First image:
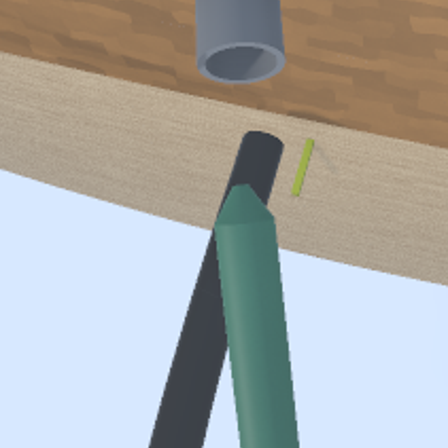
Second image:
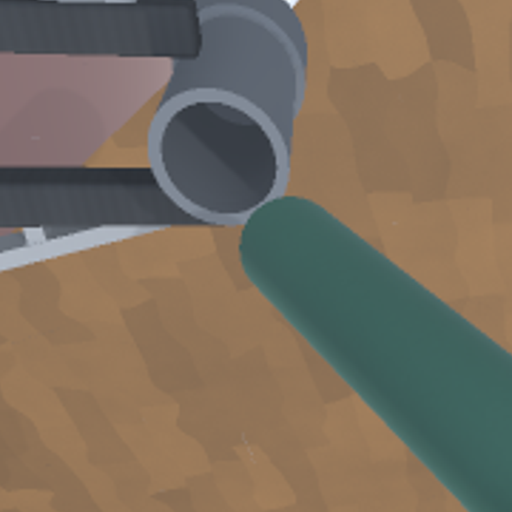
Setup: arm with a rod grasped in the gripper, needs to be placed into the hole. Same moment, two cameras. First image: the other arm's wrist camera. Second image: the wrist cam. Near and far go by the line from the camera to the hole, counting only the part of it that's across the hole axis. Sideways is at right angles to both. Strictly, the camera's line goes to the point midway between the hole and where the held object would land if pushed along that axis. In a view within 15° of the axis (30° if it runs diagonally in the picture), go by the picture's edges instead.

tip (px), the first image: (240,185)
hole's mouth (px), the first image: (241,64)
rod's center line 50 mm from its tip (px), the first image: (266,414)
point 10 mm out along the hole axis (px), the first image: (243,107)
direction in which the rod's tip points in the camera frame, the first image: [-0.11, -0.98, 0.15]
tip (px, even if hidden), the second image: (273,232)
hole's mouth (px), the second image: (219,159)
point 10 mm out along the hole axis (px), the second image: (214,184)
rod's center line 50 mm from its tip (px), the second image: (442,386)
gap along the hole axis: 24 mm
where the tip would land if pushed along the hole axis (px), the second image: (279,168)
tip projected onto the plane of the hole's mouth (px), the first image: (234,81)
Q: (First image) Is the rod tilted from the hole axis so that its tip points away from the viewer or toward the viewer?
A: toward
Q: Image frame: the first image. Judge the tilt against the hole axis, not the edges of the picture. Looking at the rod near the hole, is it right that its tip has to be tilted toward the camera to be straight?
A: No
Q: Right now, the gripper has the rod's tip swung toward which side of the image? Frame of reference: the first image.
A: Left
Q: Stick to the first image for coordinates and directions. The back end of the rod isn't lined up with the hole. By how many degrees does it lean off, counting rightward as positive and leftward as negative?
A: +3°
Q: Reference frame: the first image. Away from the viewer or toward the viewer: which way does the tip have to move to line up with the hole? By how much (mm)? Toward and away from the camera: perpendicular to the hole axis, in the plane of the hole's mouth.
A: toward, 8 mm
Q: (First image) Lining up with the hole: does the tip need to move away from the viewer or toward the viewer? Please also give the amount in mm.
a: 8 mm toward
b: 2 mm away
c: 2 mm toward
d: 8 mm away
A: a
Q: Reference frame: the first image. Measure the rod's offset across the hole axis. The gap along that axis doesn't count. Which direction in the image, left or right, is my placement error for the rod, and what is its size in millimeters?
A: Left, 2 mm
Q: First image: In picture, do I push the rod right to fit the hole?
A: Yes
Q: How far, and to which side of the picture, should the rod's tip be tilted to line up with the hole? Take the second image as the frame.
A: 18° to the right
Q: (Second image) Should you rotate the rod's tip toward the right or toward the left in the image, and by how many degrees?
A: Toward the right, 18°
